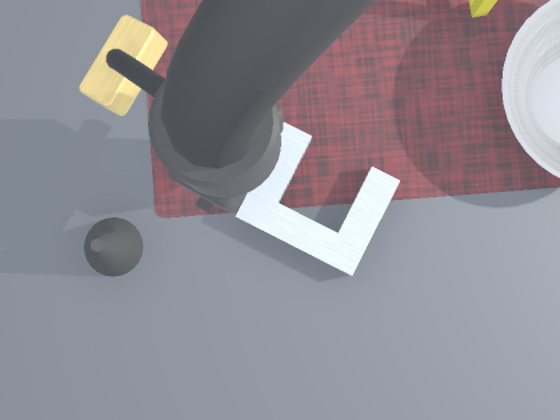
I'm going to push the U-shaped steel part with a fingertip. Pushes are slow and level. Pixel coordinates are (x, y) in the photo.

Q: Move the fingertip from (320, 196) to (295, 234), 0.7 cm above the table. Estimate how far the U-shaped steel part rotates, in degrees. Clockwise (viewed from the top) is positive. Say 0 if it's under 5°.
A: 0
